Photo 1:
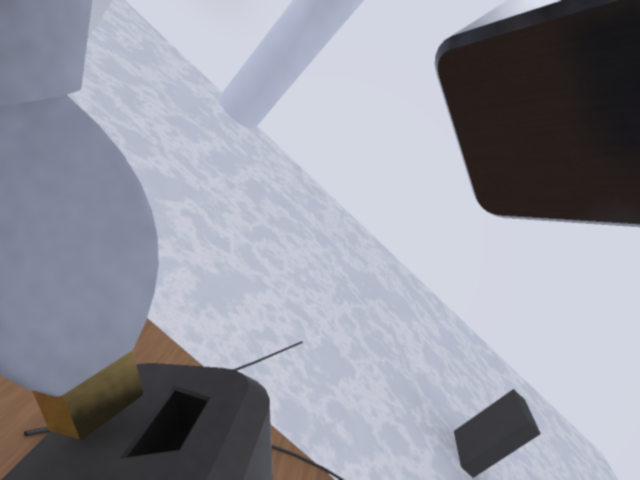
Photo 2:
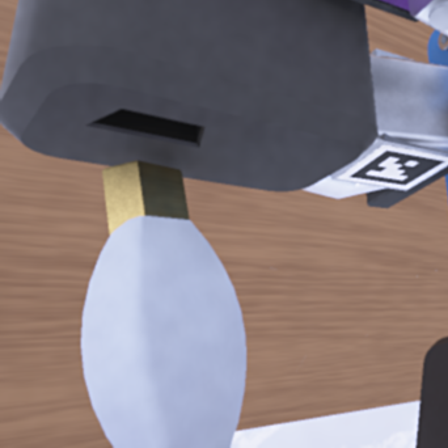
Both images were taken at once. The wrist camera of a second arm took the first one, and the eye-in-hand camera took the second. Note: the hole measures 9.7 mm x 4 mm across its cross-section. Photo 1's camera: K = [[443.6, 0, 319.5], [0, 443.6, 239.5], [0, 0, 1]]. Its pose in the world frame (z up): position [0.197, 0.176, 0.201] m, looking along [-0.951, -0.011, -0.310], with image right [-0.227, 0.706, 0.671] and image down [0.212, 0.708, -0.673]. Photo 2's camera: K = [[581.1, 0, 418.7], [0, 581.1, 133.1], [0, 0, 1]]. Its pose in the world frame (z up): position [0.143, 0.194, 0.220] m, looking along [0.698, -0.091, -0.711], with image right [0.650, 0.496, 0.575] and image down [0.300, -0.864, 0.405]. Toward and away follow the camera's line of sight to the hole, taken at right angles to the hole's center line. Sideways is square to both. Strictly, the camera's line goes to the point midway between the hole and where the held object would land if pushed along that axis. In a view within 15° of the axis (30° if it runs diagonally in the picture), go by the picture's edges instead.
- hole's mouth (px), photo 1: (173, 419)
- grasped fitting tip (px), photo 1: (104, 409)
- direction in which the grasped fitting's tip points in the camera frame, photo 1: [0.02, 0.89, 0.46]
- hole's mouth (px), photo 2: (155, 127)
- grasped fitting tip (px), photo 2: (147, 169)
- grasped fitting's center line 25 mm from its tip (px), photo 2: (186, 441)
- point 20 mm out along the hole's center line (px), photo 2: (138, 358)
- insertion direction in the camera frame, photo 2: [-0.12, -0.90, 0.42]
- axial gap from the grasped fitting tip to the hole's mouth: 2 mm
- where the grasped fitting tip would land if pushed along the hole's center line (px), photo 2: (148, 153)
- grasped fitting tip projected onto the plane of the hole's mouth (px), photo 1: (107, 425)
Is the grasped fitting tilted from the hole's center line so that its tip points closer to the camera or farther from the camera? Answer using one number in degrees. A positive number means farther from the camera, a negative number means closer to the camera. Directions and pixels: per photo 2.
-3
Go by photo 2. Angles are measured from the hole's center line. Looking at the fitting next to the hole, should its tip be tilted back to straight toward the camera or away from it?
Its tip should be tilted back away from the camera.
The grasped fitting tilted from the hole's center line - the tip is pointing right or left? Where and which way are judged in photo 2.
left
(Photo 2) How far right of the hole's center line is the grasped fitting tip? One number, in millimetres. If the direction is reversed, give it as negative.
0
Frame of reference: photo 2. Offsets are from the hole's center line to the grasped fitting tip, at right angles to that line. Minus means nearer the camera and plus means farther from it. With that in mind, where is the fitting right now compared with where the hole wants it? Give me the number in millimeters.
+6 mm
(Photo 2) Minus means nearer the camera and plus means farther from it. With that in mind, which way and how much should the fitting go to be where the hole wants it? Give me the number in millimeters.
-6 mm
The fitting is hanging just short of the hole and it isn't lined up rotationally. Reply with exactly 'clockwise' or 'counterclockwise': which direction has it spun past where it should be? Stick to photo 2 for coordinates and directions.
clockwise
